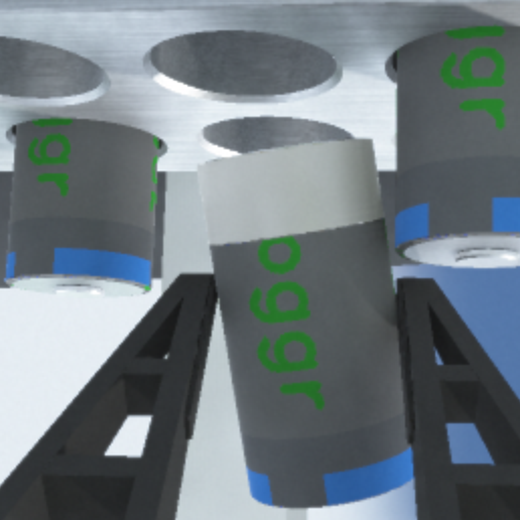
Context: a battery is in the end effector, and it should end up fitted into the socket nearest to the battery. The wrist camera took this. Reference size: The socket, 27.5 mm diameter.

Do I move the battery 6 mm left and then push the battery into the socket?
Not yet. Tilt the battery's back end 11° left and 14° to the near side, pivoting on its tip. Then make that move, and guide it straight in.
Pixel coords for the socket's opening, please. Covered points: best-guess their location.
(243, 70)
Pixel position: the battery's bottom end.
(284, 150)
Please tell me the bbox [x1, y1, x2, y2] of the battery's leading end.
[196, 136, 371, 164]
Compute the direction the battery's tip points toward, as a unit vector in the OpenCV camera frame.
[-0.15, -0.98, -0.10]
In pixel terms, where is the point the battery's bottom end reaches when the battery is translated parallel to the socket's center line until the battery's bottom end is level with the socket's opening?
(286, 71)
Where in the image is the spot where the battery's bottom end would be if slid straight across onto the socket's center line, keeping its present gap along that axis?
(240, 149)
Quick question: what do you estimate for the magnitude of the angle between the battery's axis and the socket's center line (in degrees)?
17°
